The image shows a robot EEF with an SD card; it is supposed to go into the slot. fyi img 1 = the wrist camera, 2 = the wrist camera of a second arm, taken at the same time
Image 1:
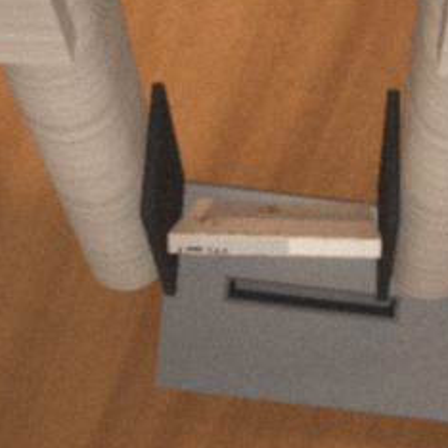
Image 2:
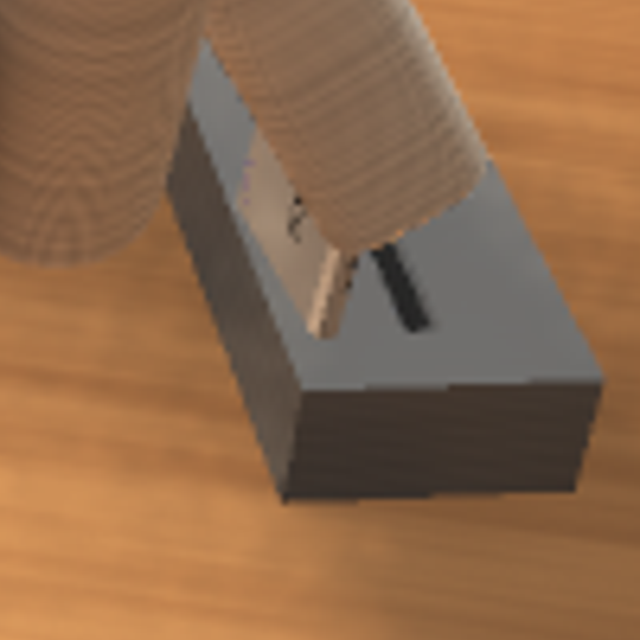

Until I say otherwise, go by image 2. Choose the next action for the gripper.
Tilt the SD card's rear end 3.9° left and 3.1° towards the camera, pivoting on its leading end. Twist it 5.3° clockwise, as seen from its rear end. Shift the SD card 9.9 mm right and 9.7 mm away from the camera. Then slide it straight in.
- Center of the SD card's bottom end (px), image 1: [282, 208]
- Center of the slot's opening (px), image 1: [312, 299]
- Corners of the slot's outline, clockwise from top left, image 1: [229, 280], [396, 300], [394, 318], [227, 298]
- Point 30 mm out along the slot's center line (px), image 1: [307, 332]
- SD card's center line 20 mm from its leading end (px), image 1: [278, 230]
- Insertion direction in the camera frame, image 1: [0.00, -0.23, 0.97]
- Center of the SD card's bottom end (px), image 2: [284, 271]
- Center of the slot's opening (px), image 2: [389, 254]
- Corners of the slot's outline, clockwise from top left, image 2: [345, 187], [370, 186], [435, 326], [408, 327]
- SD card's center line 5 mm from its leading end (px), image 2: [295, 229]
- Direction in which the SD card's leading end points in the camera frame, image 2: [-0.13, 0.77, 0.62]
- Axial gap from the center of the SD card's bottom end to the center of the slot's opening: 2.4 mm
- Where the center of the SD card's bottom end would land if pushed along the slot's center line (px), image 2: [280, 291]
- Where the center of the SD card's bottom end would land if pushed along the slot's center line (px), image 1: [283, 207]
